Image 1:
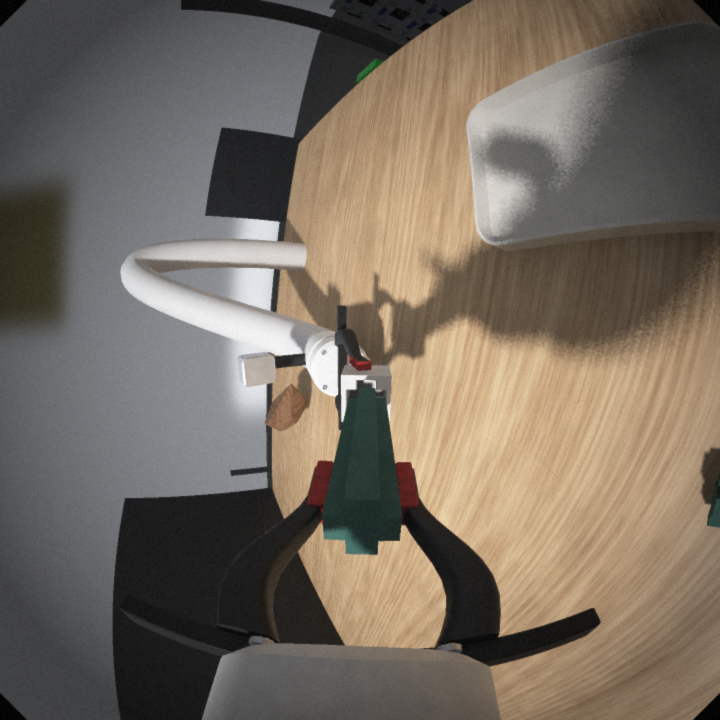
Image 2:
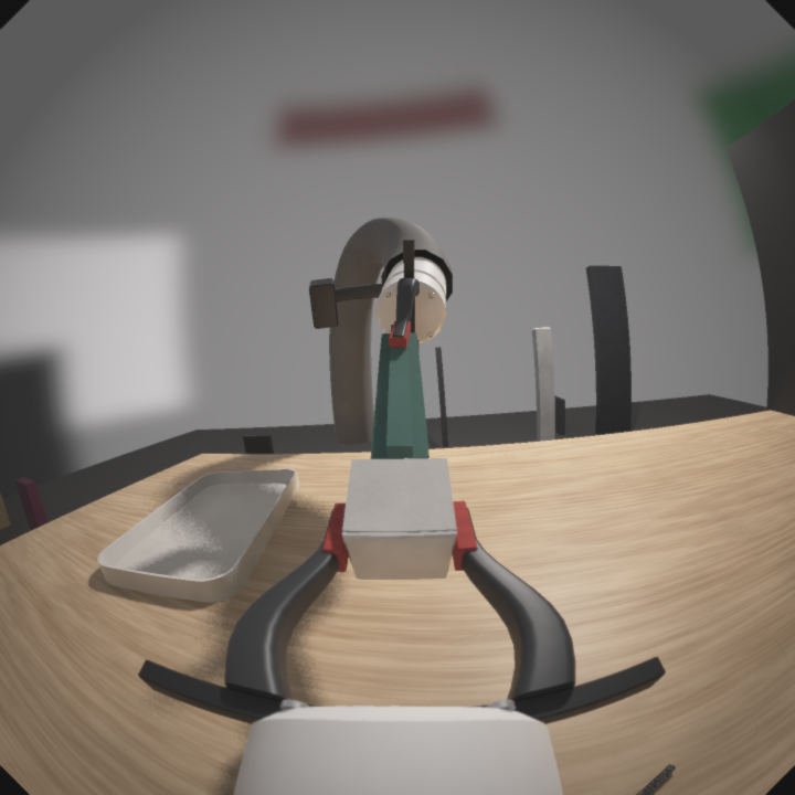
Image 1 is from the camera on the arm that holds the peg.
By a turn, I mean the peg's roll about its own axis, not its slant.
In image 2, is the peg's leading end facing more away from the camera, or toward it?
Toward
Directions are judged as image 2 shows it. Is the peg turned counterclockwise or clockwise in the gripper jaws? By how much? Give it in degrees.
0°
